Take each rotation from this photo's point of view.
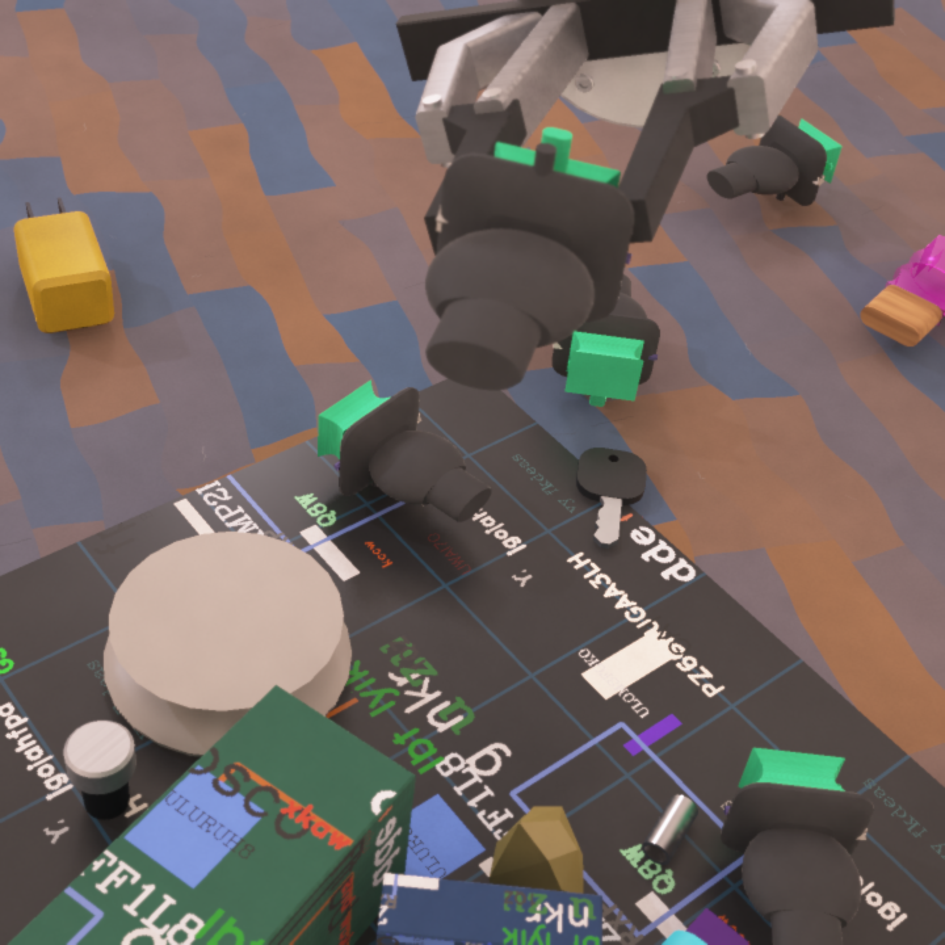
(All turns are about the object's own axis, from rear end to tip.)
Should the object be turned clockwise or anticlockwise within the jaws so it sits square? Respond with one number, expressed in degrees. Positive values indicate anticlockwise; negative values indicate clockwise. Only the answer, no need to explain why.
+20
